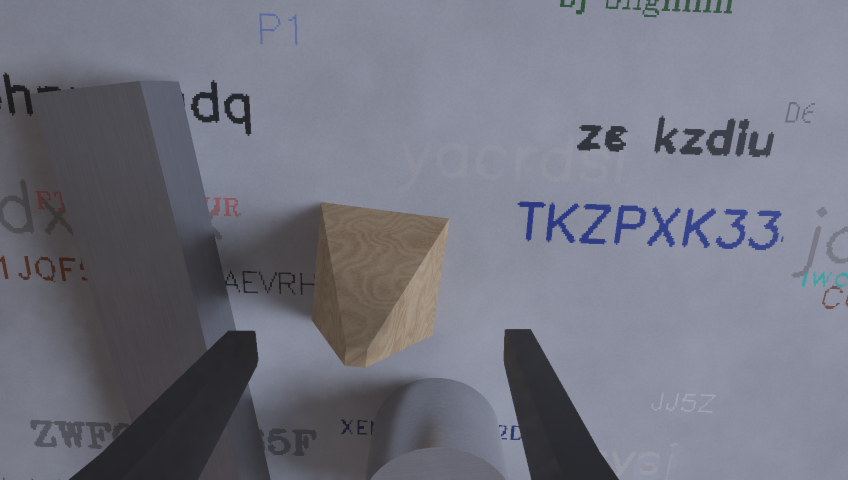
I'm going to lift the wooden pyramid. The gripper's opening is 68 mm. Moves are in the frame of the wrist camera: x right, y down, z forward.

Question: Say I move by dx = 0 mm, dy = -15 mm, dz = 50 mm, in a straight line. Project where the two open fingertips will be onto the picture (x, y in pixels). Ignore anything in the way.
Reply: (300, 279) and (484, 278)

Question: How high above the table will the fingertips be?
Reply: 30 mm

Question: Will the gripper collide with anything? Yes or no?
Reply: No
